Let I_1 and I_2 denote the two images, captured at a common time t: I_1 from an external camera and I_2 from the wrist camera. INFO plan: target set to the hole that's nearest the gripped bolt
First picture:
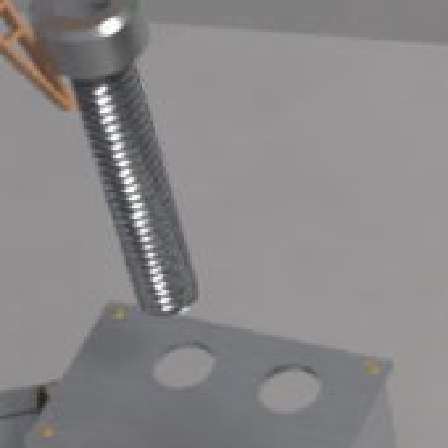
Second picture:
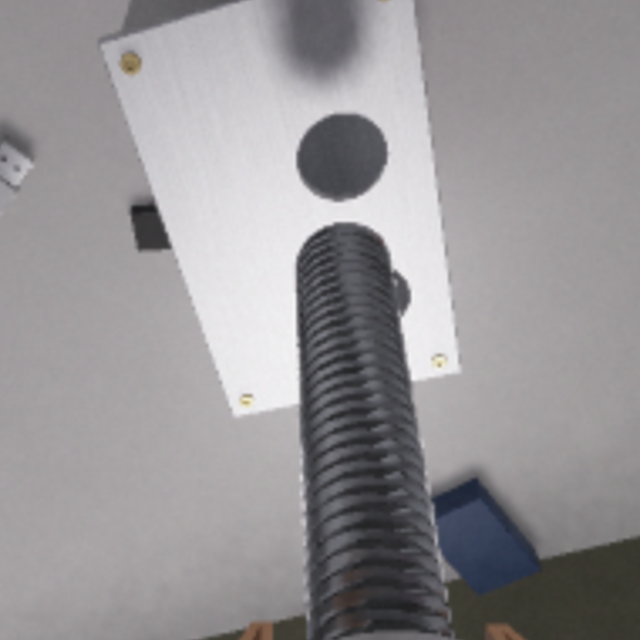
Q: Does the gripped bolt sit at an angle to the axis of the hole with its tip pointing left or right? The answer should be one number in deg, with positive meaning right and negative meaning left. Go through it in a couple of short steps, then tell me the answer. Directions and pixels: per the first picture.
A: Tip at [169, 297]
50 mm back along its center line: [136, 184]
If it were straight, that would be at [136, 184]
The difference has a component of 0.4 px left
At about 3.37 px/mm, that's 0.4 / 3.37 = 0.1 mm
Its rear end leans asin(0.1 / 50) = 0° that way
Answer: 0

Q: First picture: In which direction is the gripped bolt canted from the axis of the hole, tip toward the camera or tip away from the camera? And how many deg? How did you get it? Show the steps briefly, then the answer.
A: Tip at [169, 297]
50 mm back along its center line: [136, 184]
If it were straight, that would be at [136, 184]
The difference has a component of 0.4 px away from the camera
At about 2.27 px/mm, that's 0.4 / 2.27 = 0.2 mm
Its rear end leans asin(0.2 / 50) = 0° that way
Answer: 0°

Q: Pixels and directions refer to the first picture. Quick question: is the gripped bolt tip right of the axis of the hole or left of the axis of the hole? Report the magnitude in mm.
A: Right, 1.6 mm

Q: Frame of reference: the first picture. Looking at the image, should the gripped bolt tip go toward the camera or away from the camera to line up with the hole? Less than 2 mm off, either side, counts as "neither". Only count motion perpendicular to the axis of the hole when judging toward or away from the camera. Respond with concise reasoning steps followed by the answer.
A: The first picture: tip at [169, 297], hole at [183, 364]
The second picture: tip at [342, 263], hole at [341, 158]
Let g be the gap along the axis, d the offset away from the first picture's camera, and s the offset to the right in the first picture
s ≈ 1.6 mm
In the first picture it looks 21.6 mm out along the axis: 0.68 g + 0.74 d = 21.6
In the second picture it looks 19.8 mm out along the axis: 0.44 g - 0.59 d + 0.68 s = 19.8
Solving: g = 36.6 mm, d = -4.4 mm
Answer: Away
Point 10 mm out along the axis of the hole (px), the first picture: [177, 344]
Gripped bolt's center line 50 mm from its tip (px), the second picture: [357, 423]
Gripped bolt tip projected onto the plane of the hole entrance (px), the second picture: [333, 177]
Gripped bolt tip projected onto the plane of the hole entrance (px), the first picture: [190, 372]
